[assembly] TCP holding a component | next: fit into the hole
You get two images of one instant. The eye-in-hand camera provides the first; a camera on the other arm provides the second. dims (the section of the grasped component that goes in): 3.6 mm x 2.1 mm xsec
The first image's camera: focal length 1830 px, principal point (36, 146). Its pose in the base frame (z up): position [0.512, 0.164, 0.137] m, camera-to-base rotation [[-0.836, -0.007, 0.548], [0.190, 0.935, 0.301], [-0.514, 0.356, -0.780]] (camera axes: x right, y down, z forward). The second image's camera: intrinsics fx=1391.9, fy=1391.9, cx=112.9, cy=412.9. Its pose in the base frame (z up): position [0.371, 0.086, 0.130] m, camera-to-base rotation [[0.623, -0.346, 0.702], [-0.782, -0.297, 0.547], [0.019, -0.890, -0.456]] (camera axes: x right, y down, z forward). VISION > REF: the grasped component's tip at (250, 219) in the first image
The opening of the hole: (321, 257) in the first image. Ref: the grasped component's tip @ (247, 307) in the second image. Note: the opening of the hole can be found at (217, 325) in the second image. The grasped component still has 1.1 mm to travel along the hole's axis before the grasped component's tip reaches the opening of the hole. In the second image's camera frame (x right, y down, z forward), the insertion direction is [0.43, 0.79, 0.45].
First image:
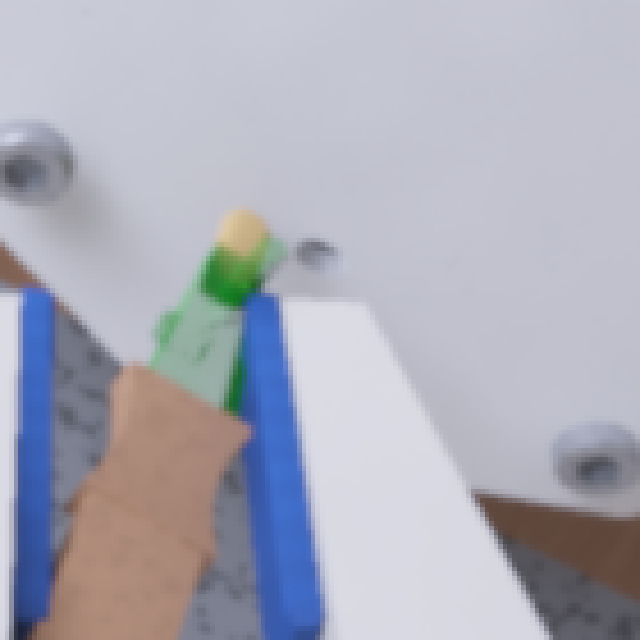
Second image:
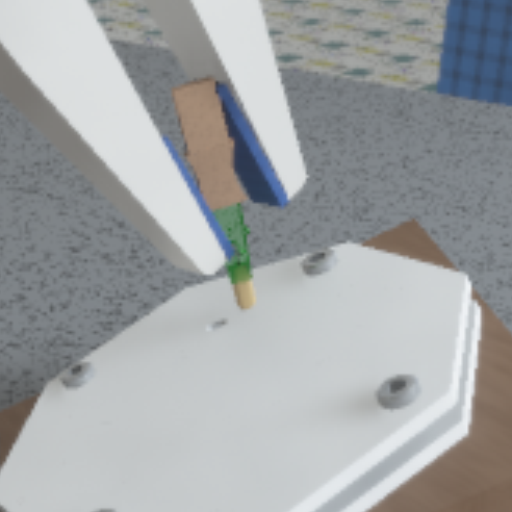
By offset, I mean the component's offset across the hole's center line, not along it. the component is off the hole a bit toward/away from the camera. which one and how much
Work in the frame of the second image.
toward, 1.0 mm
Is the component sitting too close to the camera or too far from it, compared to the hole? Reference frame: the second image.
Too close
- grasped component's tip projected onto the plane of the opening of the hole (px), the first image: (251, 209)
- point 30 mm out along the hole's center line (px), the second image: (148, 183)
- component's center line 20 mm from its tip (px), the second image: (222, 205)
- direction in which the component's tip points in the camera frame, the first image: [0.30, -0.54, 0.79]
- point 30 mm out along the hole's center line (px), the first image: (308, 602)
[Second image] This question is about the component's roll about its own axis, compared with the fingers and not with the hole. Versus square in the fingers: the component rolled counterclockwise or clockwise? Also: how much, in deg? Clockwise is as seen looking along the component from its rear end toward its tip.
25 degrees clockwise
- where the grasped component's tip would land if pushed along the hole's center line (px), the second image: (250, 312)
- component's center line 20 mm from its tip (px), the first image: (183, 407)
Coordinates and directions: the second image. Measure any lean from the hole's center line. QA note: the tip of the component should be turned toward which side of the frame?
Right
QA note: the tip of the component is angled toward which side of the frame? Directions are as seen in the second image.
Left
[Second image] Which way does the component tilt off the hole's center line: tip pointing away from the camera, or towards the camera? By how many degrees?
0 degrees
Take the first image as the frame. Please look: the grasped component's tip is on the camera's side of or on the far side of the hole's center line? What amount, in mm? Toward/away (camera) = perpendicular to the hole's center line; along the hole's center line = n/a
4.0 mm to the camera's side
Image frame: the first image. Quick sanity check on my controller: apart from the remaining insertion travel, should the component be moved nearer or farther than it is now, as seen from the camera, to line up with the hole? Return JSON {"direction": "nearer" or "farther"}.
{"direction": "farther"}
